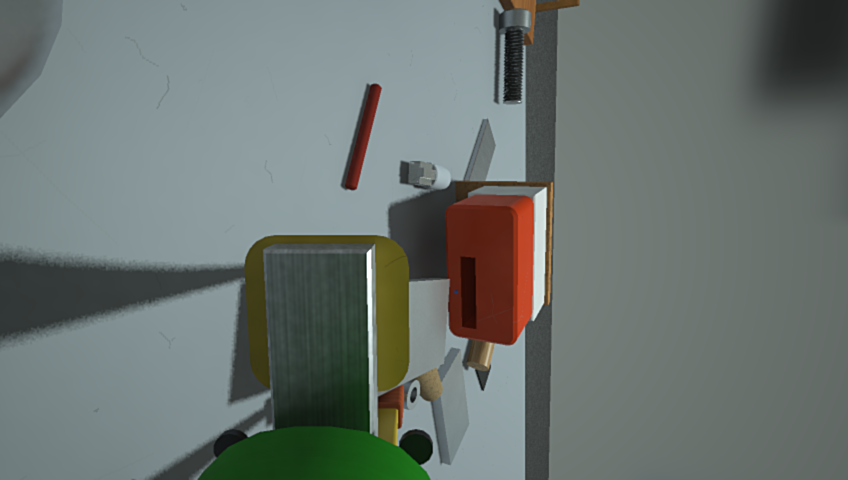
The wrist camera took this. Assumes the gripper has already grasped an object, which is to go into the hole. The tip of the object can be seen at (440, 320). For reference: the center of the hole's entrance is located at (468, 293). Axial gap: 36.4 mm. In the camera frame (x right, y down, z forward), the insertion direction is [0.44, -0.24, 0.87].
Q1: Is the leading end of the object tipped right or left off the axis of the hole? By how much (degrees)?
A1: right, 1 degree
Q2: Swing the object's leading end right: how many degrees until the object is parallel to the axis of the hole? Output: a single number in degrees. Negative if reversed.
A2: -1
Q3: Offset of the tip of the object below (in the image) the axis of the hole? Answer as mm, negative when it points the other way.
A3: -0.2
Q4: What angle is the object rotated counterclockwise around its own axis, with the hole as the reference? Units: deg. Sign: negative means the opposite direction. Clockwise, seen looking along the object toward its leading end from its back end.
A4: 1
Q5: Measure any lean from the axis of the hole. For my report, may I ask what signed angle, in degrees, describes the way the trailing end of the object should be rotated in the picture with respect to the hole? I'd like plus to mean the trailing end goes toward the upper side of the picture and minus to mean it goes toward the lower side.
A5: -17°
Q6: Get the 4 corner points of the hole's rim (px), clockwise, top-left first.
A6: (460, 256), (475, 257), (476, 329), (461, 327)
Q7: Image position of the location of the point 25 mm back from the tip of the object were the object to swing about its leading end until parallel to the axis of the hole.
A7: (415, 344)
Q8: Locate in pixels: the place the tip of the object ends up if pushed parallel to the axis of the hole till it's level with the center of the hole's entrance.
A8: (468, 292)
